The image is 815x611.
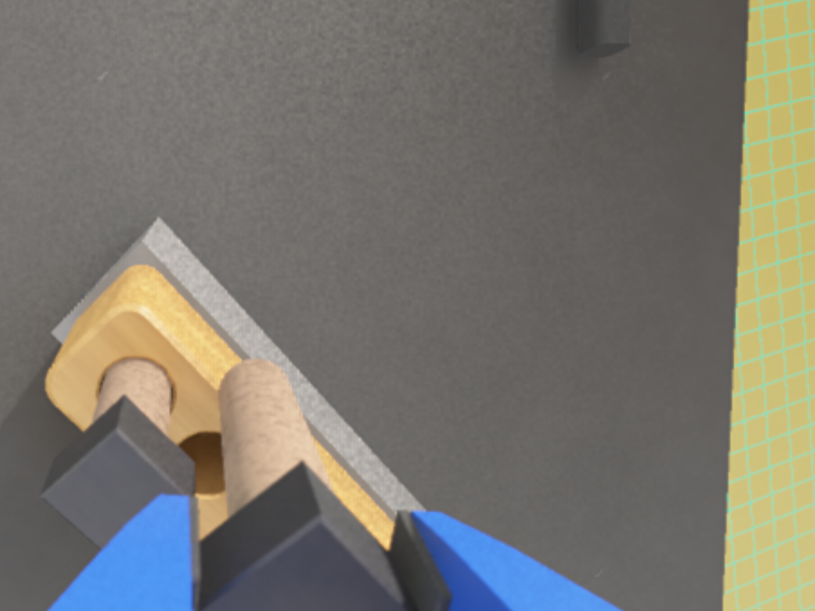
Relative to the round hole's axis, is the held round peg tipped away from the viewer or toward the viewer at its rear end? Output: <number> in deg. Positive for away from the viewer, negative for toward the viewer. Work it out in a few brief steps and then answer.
If it were straight, the held round peg would be seen about 21° from end-on
It's seen about 17° from end-on
Its rear end leans 21 - 17 = 4° toward the viewer, so its tip points away from the viewer
Answer: -4

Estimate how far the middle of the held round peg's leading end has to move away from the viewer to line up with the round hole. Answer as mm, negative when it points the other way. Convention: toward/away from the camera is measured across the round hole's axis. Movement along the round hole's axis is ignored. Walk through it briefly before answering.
Tip at (254, 393), round hole at (207, 465)
Gap along the axis ≈ 2.7 mm
Pushed straight in, it lands at (253, 389)
Its miss has a component of 68.4 px toward the viewer
Scale that way ≈ 4.09 px/mm
Offset = 68.4 / 4.09 = 16.7 mm
Answer: 16.7

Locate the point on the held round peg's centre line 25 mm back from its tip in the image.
(263, 433)

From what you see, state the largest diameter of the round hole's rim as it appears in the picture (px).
72 px

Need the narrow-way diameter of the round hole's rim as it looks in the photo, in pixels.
64 px

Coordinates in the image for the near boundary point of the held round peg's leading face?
(250, 359)

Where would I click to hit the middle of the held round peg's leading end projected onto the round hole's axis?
(207, 470)
